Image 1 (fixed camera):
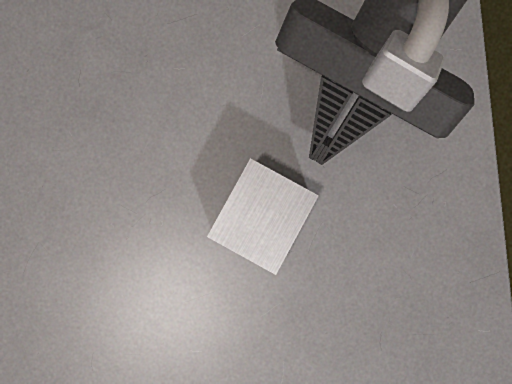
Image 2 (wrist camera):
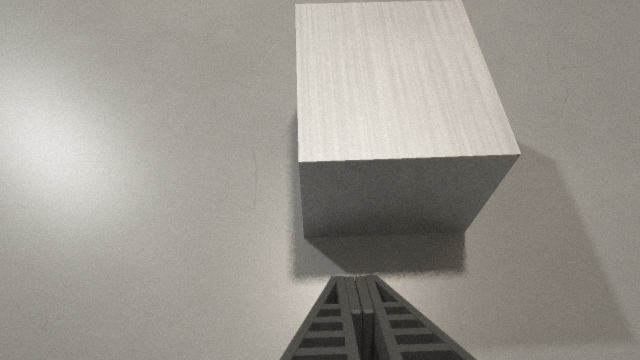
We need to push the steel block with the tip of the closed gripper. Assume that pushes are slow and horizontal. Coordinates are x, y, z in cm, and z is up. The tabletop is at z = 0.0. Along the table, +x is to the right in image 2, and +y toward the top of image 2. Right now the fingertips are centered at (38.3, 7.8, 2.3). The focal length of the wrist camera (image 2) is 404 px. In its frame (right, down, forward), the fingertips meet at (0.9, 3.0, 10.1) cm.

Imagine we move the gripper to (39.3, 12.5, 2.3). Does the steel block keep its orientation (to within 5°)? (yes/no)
yes
